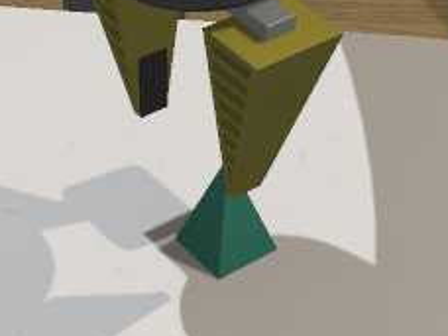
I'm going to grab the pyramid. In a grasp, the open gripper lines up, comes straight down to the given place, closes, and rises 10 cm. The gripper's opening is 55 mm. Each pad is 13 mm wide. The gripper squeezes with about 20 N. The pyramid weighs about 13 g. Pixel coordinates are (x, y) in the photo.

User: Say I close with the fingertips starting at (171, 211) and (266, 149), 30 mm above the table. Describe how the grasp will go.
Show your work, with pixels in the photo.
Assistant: Way in: clear.
The fingers overlap it by 15 mm from their tips.
Width at the pads: 11 mm
Once gripped, the pads press on it about 20° from head-on.
Weight: about 13 g
Center of mass: (226, 223), 2 mm horizontally from the middle of where it's gripped
The pads can hold that.
Answer: It's held firmly, and lifts cleanly.
